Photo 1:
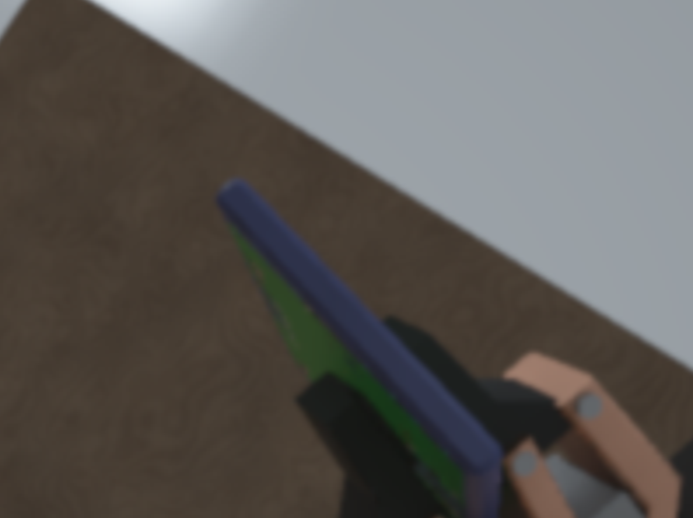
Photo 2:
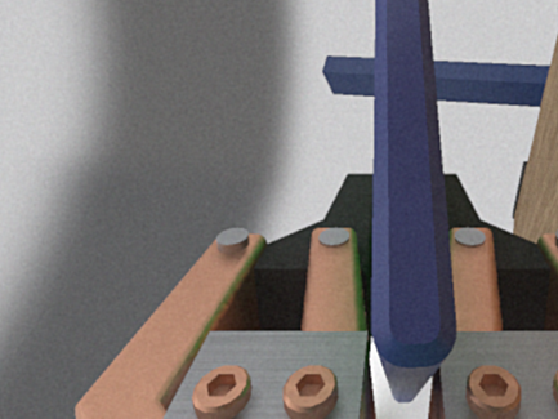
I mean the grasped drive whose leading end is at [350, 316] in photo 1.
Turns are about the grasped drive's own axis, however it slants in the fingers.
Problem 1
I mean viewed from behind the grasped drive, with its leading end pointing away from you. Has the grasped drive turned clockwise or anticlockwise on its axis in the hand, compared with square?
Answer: anticlockwise
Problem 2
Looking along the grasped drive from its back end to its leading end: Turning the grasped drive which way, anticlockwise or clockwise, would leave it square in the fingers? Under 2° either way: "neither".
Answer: neither
